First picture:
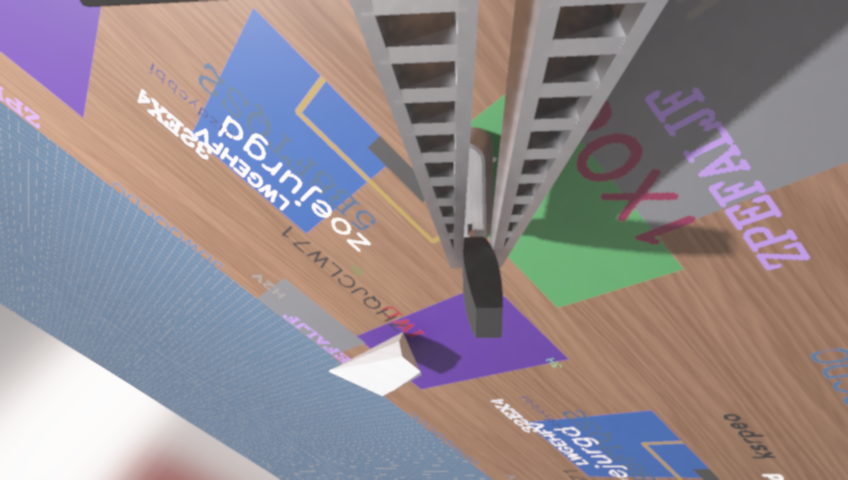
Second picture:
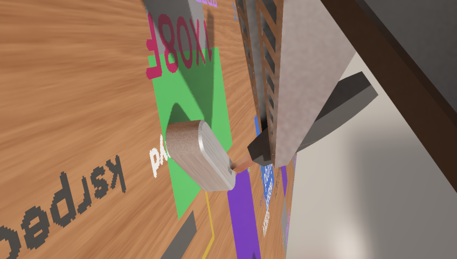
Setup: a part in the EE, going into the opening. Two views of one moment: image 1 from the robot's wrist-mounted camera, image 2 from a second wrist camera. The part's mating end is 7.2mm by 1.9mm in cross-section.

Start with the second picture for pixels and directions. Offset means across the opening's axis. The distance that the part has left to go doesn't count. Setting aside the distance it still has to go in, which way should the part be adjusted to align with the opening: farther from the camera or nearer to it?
Nearer
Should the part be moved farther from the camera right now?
No
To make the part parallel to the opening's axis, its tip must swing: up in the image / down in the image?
up
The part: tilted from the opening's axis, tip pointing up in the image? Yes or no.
no
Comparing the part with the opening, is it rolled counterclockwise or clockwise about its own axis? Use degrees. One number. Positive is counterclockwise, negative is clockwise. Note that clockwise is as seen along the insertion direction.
0.0
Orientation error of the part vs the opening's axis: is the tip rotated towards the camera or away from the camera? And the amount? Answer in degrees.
away, 13.9 degrees
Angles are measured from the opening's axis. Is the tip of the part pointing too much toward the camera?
No
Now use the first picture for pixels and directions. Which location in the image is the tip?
[471, 237]
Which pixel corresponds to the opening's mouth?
[470, 230]
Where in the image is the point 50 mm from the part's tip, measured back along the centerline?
[484, 298]
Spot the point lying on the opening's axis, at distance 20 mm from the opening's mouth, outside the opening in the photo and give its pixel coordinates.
[455, 265]
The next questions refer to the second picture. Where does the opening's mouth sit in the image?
[229, 170]
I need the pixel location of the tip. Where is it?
[235, 170]
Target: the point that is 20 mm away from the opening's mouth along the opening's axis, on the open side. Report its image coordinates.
[278, 167]
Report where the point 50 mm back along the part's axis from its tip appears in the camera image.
[338, 103]
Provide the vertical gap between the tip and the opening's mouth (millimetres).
1.7 mm
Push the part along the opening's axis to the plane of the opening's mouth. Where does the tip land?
[231, 170]
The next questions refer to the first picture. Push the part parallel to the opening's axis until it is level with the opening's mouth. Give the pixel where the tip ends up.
[472, 235]
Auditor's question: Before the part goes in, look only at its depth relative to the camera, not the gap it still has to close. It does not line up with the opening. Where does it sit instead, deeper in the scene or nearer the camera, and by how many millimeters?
Deeper in the scene, 1.8 mm
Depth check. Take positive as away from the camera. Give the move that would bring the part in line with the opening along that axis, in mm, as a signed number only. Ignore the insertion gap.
-1.8
